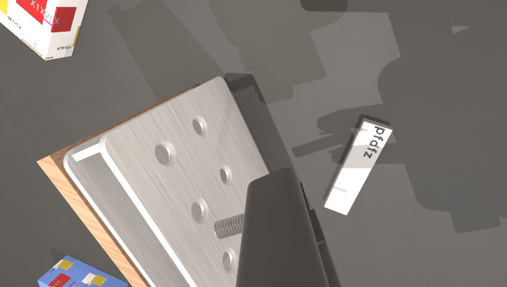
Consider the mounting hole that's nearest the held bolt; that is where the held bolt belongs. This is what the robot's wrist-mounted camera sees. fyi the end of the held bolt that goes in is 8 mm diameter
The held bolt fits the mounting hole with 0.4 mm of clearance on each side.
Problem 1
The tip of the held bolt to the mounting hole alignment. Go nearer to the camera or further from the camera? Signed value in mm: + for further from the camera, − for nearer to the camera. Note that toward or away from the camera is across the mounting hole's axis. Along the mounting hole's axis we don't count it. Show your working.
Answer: Tip at (218,230), mounting hole at (200,210)
Gap along the axis ≈ 7.4 mm
Pushed straight in, it lands at (205,232)
Its miss has a component of 2.4 px further from the camera
Scale that way ≈ 1.43 px/mm
Offset = 2.4 / 1.43 = 1.7 mm
Answer: -1.7

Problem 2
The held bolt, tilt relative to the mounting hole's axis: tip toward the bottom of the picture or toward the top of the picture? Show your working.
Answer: Tip at (218,230)
10 mm back along its center line: (237,224)
If it were straight, that would be at (236,227)
The difference has a component of 2.6 px toward the top of the picture
At about 2.41 px/mm, that's 2.6 / 2.41 = 1.1 mm
Its tail end leans asin(1.1 / 10) = 6° that way, so its tip points toward the bottom of the picture
Answer: Down

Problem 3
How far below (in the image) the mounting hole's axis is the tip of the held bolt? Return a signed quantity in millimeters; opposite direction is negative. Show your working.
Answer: Tip at (218,230), mounting hole at (200,210)
Gap along the axis ≈ 7.4 mm
Pushed straight in, it lands at (205,232)
Its miss has a component of 22.1 px toward the bottom of the picture
Scale that way ≈ 2.24 px/mm
Offset = 22.1 / 2.24 = 9.9 mm
Answer: 9.9

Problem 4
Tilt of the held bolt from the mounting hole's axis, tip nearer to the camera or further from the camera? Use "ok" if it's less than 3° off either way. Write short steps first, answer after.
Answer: Tip at (218,230)
10 mm back along its center line: (237,224)
If it were straight, that would be at (236,227)
The difference has a component of 1.3 px further from the camera
At about 1.27 px/mm, that's 1.3 / 1.27 = 1.0 mm
Its tail end leans asin(1.0 / 10) = 6° that way, so its tip points nearer to the camera
Answer: Nearer

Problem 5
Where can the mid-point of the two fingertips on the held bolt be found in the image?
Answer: (284,205)

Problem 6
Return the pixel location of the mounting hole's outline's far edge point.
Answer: (206,210)

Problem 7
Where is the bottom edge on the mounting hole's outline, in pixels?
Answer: (201,220)

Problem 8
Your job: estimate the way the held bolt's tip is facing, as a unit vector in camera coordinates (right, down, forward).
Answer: [-0.88, 0.35, 0.32]

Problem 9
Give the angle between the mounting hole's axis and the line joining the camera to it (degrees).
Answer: 50°
